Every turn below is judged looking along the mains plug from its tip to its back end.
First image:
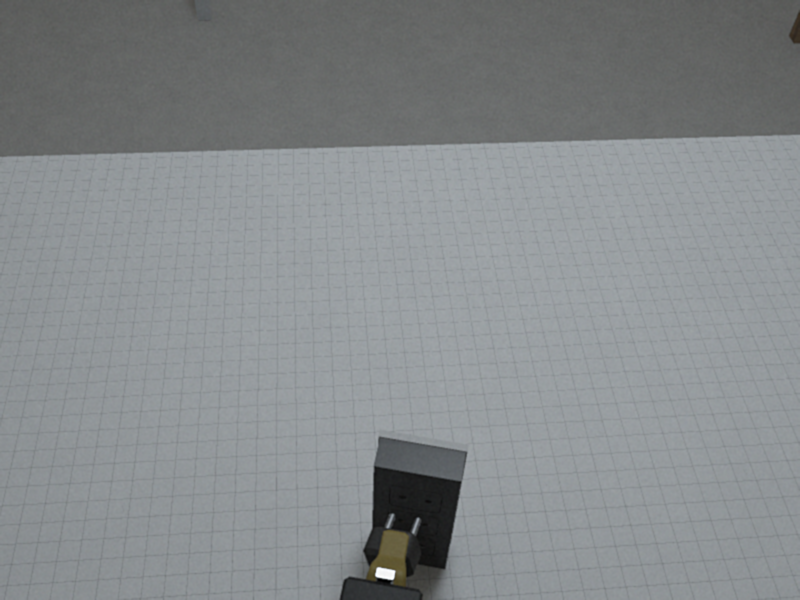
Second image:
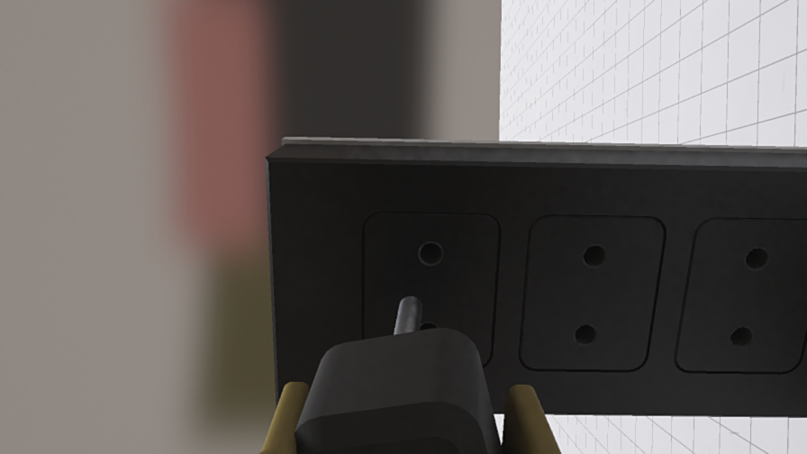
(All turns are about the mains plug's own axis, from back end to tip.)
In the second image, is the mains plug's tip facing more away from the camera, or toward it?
Away

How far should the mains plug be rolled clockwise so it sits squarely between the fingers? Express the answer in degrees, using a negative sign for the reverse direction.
-16
